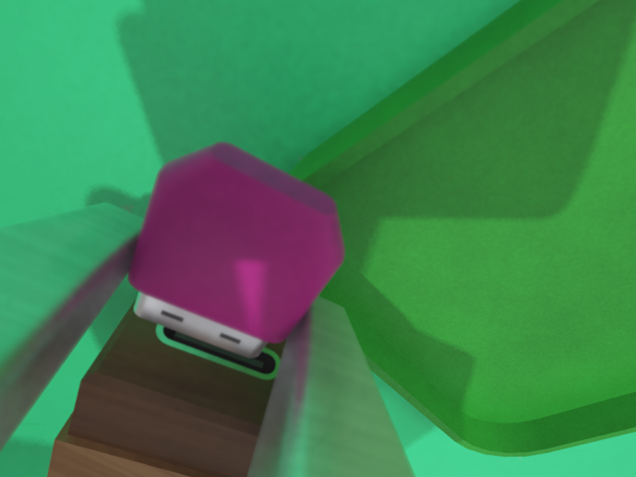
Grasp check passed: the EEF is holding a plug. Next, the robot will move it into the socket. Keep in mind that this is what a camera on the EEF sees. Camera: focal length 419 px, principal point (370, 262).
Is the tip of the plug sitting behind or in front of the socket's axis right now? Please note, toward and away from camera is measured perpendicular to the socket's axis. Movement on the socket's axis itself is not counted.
In front

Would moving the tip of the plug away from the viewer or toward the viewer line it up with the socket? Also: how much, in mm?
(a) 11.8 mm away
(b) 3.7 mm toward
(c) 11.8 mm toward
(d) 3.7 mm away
d

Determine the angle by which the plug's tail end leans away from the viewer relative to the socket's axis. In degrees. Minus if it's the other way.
0

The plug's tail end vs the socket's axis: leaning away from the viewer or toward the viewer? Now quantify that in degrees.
0°

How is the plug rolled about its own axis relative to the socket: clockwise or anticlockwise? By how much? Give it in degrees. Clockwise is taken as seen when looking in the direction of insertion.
0°

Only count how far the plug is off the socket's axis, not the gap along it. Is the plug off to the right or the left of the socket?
It's off to the left.

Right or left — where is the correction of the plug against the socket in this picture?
Right

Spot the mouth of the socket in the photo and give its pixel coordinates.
(222, 347)

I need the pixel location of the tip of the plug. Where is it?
(200, 329)

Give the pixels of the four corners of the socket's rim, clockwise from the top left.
(170, 316), (277, 357), (272, 377), (159, 335)

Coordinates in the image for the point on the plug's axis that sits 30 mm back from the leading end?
(269, 195)

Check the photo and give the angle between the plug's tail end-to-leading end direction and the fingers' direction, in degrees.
88°

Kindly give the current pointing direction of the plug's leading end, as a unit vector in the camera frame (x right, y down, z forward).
[-0.51, 0.64, 0.58]

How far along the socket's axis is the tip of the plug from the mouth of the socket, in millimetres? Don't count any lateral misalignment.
7.4 mm

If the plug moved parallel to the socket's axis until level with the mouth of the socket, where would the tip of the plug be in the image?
(188, 352)

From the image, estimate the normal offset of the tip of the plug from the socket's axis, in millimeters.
5.9 mm
